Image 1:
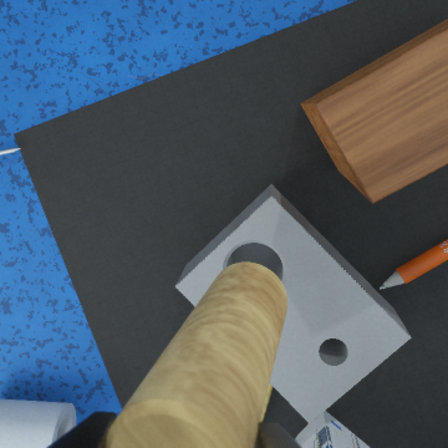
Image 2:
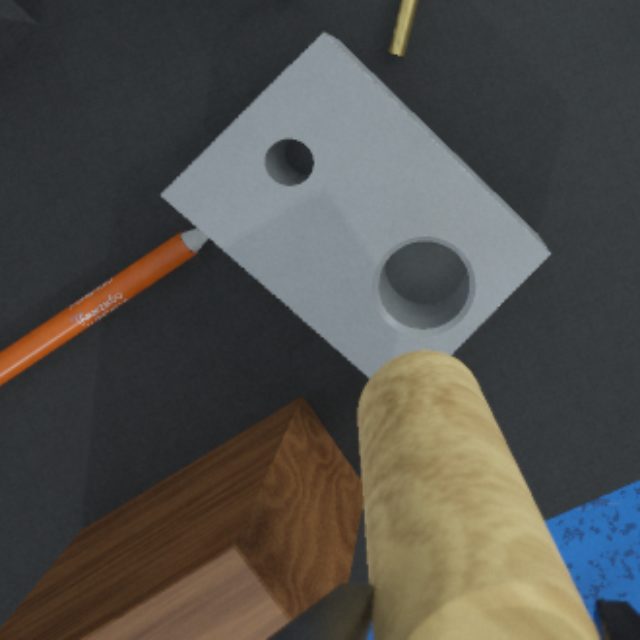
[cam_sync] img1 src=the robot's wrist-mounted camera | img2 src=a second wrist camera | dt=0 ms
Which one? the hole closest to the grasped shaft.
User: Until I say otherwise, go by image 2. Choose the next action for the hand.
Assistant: Tilt the grasped shaft's rear end 8° to the left, pivoting on its tip. Move the grasped shaft 1.0 mm to the left and 13.8 mm toward the viewer. Then slide it straight in.
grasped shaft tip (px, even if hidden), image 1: (249, 298)
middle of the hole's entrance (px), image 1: (254, 271)
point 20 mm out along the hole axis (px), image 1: (253, 285)
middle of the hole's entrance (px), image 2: (424, 287)
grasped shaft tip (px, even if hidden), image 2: (419, 406)
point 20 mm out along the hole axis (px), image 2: (423, 302)
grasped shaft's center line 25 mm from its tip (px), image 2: (431, 451)
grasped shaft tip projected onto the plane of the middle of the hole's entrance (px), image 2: (424, 324)
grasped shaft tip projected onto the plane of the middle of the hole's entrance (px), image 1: (254, 247)

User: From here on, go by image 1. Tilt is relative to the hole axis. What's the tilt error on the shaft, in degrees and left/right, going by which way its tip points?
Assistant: 8° right

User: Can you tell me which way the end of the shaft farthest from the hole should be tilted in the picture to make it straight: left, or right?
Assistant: Right
